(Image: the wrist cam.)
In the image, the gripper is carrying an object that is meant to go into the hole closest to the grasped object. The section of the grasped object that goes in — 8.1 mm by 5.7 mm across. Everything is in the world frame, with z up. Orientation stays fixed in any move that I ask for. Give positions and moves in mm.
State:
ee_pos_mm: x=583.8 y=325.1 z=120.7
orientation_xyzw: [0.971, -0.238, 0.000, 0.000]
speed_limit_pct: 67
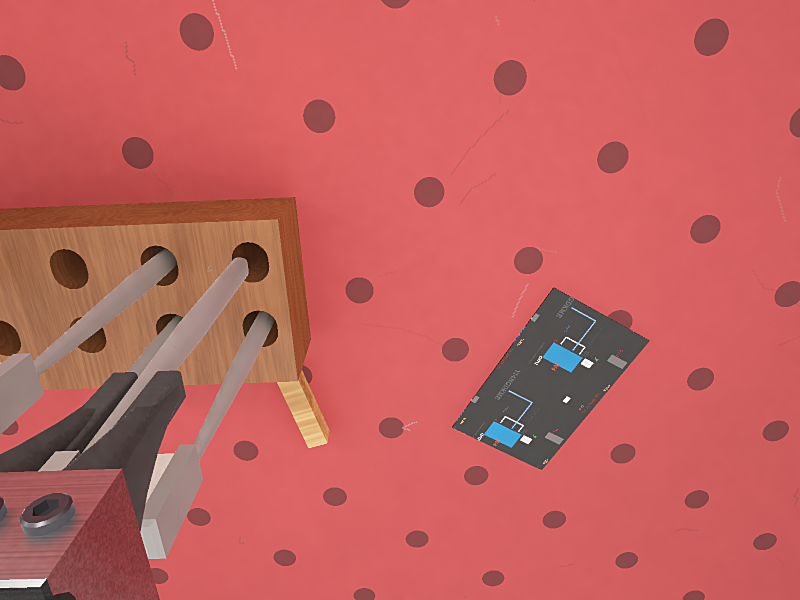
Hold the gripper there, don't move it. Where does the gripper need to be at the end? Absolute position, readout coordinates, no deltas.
x=583.8 y=325.1 z=120.7
